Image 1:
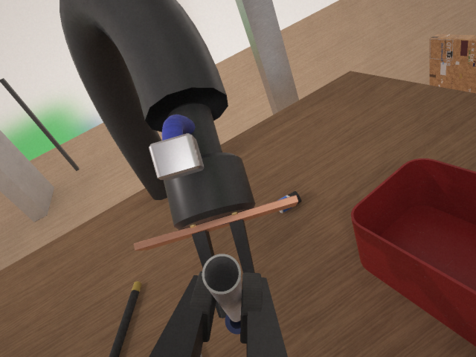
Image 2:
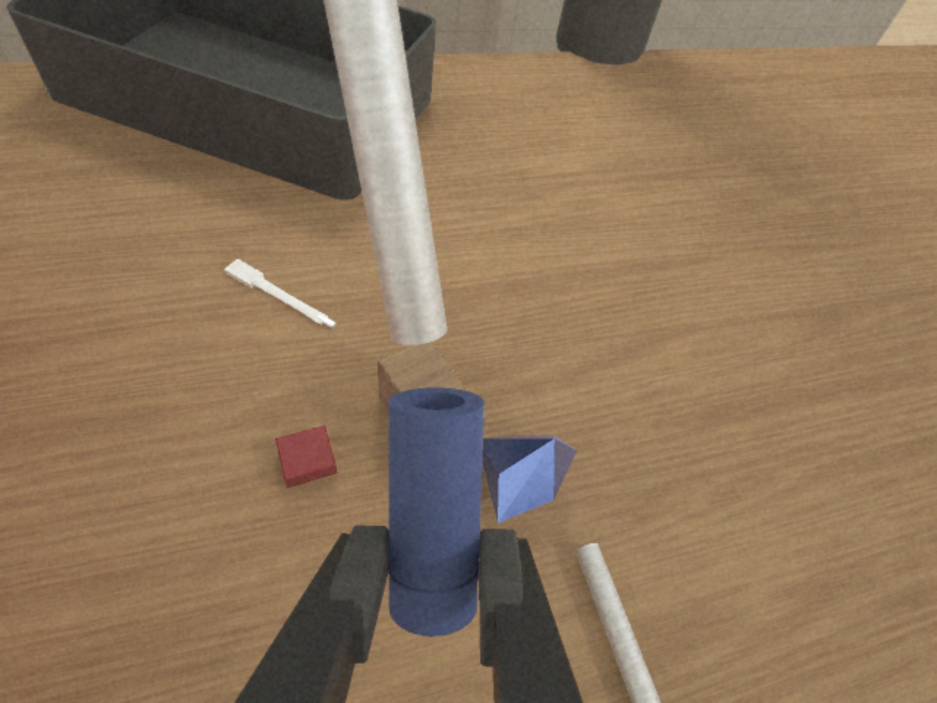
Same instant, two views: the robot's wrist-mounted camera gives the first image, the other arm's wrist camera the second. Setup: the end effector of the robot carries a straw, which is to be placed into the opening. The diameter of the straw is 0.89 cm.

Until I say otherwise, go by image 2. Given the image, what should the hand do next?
Tilt the straw's tail end 9 degrees right and 13 degrees to the far side, pivoting on its leading end. Move the straw 3 mm right and 6 mm to the far side. Then push it straight in.
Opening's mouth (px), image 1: [237, 320]
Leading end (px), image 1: [235, 314]
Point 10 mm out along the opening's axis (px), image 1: [235, 324]
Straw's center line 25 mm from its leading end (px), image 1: [234, 311]
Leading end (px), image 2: [419, 332]
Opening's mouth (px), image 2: [436, 400]
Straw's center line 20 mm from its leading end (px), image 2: [396, 205]
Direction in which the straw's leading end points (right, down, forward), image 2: [0.12, 0.90, 0.43]
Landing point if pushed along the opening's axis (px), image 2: [418, 412]
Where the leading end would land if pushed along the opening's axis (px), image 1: [238, 309]

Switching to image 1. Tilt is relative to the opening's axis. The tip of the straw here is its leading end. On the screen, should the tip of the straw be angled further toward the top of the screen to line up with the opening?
Yes

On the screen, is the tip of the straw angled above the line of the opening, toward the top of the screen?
No
